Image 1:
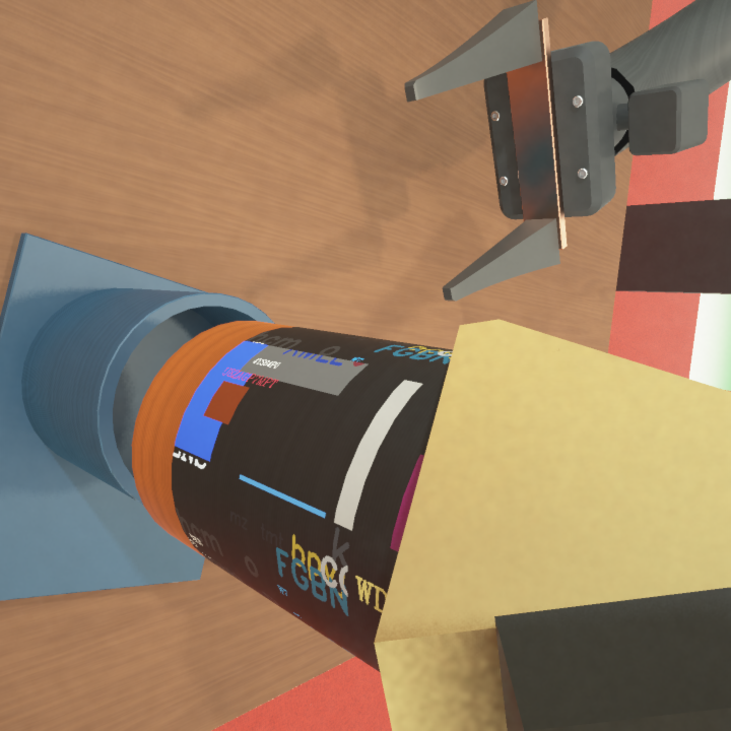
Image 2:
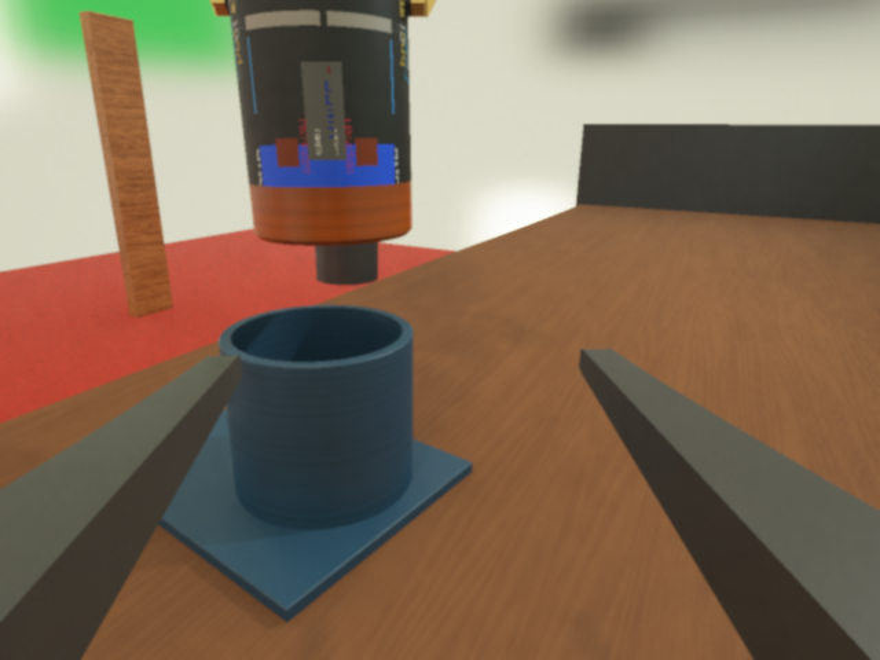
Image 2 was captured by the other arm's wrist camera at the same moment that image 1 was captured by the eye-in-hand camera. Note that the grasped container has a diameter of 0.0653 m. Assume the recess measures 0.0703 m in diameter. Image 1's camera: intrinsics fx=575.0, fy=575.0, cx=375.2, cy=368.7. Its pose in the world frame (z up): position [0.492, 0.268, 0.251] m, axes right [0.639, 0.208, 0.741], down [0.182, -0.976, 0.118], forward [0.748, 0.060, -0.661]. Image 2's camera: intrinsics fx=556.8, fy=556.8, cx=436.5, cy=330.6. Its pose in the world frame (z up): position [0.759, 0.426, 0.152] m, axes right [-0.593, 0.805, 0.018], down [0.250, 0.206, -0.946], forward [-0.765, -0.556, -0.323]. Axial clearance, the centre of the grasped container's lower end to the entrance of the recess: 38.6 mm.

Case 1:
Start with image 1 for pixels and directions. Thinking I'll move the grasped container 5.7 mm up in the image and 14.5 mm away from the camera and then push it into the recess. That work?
Yes. It's already straight, so go ahead.

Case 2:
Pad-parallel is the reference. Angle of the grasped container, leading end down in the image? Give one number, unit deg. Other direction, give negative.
-1.5
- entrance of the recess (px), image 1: [212, 405]
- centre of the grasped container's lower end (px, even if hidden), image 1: [239, 432]
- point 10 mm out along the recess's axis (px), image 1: [228, 410]
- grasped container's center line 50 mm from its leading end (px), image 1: [365, 479]
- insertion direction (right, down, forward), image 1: [-0.74, -0.12, 0.66]
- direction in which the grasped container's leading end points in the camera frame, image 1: [-0.74, -0.14, 0.66]
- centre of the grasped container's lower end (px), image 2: [335, 233]
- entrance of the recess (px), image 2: [319, 330]
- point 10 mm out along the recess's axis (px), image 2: [317, 307]
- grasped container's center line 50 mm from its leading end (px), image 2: [327, 106]
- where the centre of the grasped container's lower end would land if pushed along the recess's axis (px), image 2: [338, 320]
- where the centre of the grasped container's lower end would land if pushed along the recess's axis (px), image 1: [171, 410]

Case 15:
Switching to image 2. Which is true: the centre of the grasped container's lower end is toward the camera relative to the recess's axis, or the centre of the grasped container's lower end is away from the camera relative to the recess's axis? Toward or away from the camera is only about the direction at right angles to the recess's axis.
away

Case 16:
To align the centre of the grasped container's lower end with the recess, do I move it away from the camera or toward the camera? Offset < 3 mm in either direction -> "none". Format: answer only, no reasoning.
toward
